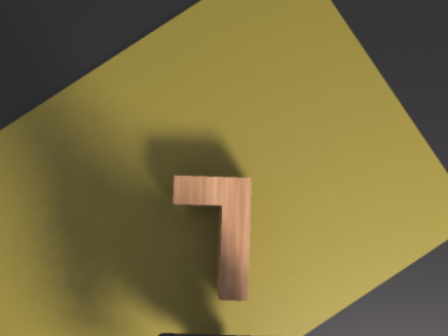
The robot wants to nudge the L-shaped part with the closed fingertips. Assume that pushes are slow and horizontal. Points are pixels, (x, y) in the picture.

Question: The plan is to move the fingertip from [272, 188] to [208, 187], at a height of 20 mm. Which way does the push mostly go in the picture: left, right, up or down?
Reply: left

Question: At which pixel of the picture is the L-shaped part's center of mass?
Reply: [223, 224]

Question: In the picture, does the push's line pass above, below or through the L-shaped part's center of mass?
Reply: Above it

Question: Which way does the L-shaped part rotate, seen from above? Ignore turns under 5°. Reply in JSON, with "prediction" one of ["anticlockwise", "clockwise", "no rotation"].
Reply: {"prediction": "anticlockwise"}
